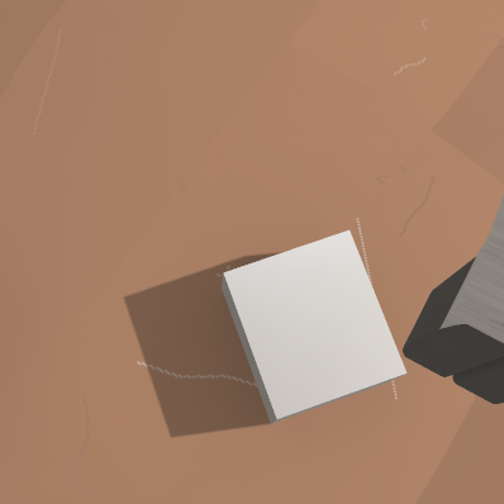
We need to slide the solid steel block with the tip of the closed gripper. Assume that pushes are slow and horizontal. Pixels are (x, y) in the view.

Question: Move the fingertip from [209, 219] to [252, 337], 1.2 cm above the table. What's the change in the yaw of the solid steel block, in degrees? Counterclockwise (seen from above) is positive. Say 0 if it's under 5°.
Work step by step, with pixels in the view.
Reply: In the view, it goes mostly down.
The center of mass is at [309, 328].
The push's line passes left of the center of mass.
Pushing down, left of the center of mass, turns it counterclockwise.
Answer: 36
